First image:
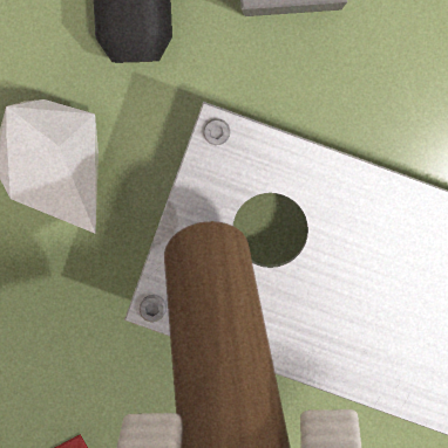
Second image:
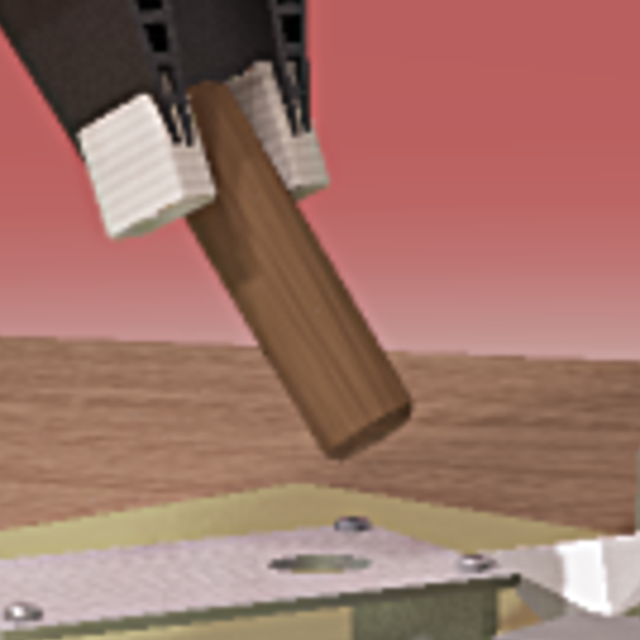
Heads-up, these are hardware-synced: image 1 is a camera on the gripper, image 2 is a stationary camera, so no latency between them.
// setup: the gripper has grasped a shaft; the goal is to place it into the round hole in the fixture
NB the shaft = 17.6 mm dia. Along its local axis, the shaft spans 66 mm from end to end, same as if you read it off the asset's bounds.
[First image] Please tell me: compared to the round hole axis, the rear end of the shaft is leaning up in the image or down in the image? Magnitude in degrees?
32° down

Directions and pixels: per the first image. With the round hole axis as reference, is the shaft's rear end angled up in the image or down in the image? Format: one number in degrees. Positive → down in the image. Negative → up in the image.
32

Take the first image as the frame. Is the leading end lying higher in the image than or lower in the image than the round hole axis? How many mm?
0.3 mm higher

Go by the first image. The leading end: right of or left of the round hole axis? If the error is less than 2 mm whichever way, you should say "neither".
left

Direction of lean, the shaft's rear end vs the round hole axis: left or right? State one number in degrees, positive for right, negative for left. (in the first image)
10

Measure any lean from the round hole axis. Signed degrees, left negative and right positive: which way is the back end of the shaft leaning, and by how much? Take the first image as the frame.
+10°
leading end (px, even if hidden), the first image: (205, 246)
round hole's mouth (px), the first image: (270, 230)
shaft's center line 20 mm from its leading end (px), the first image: (216, 319)
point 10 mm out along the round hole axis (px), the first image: (269, 238)
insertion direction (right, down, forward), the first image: [-0.01, -0.06, 1.00]
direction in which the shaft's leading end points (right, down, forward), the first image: [-0.18, -0.57, 0.80]
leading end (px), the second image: (375, 439)
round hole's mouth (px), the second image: (321, 563)
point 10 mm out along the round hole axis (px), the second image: (320, 504)
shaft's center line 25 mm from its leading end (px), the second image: (300, 312)
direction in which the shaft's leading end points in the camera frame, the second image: [0.51, 0.86, 0.04]
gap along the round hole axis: 19.3 mm
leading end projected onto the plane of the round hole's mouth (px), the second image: (375, 552)
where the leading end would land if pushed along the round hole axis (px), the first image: (214, 229)

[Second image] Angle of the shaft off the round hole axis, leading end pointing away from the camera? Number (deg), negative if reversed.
-15

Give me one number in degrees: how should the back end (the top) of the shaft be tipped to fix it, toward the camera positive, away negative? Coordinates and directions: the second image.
+15°

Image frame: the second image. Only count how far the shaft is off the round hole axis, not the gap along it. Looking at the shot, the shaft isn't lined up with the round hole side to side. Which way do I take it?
Left

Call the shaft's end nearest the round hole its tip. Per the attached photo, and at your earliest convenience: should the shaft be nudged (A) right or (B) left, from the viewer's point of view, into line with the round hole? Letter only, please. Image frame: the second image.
B

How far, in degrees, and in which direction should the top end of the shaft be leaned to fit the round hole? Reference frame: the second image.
30° to the right

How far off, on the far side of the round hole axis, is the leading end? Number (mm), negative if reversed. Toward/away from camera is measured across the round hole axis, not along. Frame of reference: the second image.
9.5

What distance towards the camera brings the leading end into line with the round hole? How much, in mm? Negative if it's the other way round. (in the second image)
9.5
